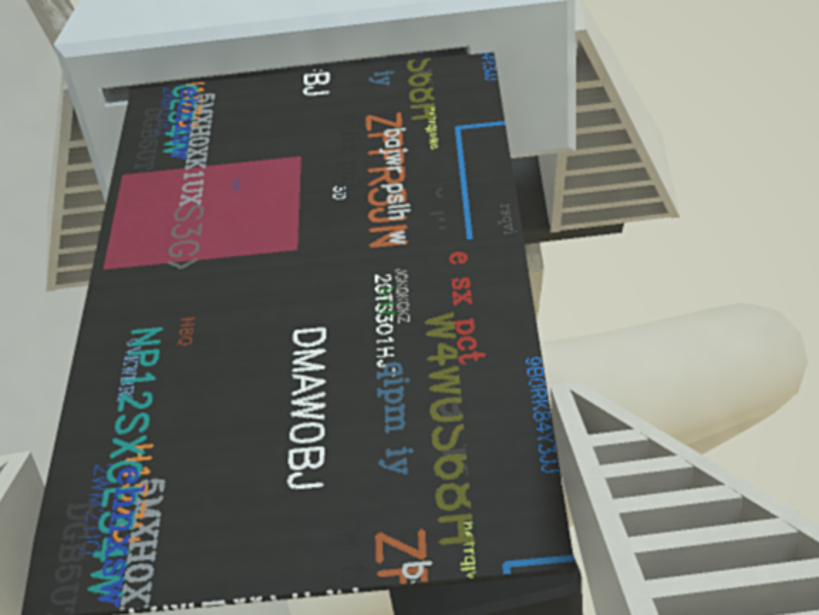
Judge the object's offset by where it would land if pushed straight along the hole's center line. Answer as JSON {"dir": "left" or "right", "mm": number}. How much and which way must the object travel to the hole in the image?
{"dir": "left", "mm": 4}
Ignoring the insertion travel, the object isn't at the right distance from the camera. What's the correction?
Move it farther from the camera.
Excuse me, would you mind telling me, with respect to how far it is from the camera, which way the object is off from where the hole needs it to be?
Too near the camera
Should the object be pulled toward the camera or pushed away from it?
pushed
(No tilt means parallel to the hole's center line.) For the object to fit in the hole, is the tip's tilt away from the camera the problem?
No
